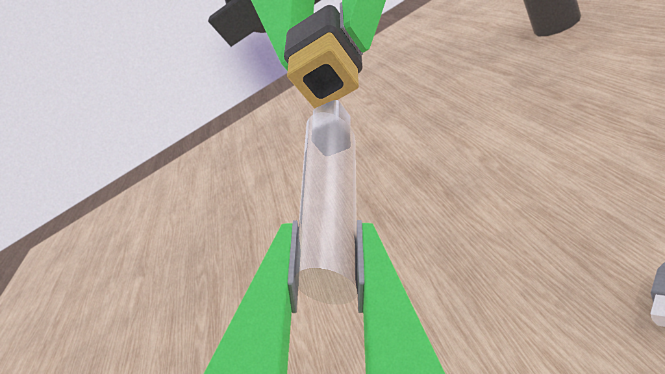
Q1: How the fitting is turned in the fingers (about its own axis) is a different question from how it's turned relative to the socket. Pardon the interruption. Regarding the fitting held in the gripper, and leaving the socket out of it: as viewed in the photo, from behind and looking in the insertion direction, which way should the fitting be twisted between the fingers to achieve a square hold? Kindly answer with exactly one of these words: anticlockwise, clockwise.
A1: clockwise
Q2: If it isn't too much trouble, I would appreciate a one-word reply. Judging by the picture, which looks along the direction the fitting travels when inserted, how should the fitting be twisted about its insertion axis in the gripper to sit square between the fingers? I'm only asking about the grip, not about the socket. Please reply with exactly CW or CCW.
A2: CW
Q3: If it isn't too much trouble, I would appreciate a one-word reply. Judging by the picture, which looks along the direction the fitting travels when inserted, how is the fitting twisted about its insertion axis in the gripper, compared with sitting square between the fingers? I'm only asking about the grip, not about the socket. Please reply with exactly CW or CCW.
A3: CCW
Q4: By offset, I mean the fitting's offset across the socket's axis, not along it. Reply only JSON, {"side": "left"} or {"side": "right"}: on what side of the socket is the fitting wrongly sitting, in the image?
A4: {"side": "right"}
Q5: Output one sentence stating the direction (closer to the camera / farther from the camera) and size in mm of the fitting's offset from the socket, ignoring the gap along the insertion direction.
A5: The fitting is 4 mm farther from the camera.
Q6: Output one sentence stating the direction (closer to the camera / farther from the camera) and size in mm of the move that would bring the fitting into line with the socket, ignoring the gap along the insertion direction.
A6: Move it 4 mm closer to the camera.
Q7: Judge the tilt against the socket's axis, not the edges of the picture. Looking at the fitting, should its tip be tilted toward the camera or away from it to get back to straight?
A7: away
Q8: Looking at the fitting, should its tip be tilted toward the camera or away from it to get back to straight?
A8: away
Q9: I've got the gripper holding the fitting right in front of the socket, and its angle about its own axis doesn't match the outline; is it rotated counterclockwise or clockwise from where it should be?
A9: It's rotated 4° clockwise from where it should be.
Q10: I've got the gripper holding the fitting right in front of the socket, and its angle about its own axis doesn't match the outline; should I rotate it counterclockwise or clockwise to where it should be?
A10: Rotate it 4° counterclockwise.
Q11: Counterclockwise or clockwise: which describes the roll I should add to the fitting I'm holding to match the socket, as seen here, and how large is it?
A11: Counterclockwise, 4°.
